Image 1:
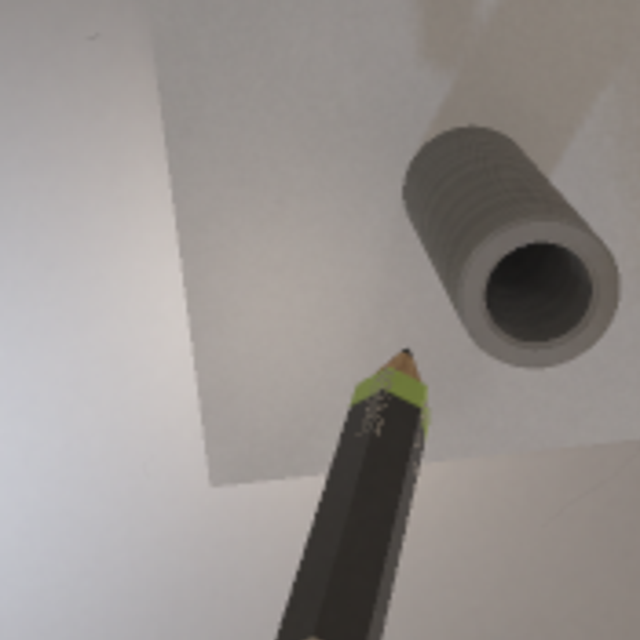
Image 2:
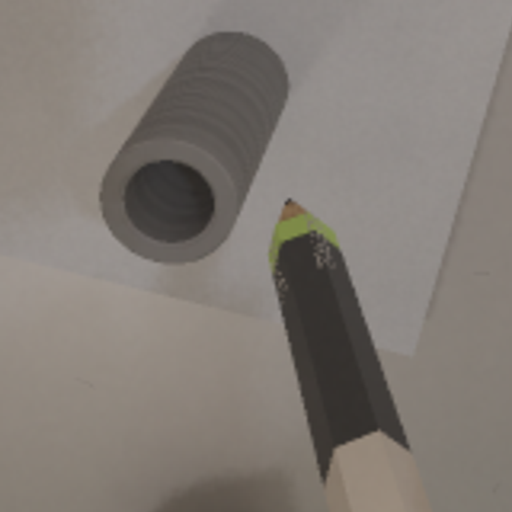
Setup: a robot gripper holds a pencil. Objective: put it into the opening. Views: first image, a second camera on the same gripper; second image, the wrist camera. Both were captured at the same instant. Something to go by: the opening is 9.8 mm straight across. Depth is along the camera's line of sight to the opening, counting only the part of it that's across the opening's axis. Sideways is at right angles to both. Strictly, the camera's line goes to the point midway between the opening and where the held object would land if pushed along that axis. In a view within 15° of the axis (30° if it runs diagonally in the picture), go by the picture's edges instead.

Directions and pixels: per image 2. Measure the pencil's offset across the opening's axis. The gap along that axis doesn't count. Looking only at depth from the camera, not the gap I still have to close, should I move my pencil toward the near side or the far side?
Toward the far side.
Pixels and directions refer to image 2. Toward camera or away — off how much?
5.9 mm toward the camera.
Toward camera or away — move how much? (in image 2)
5.9 mm away from the camera.
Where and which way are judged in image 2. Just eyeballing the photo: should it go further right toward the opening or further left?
It should go further left.
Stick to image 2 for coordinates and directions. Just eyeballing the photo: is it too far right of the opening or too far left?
It's too far right.
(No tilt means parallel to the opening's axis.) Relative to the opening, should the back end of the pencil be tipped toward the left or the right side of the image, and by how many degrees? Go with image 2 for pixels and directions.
Toward the left side, 15 degrees
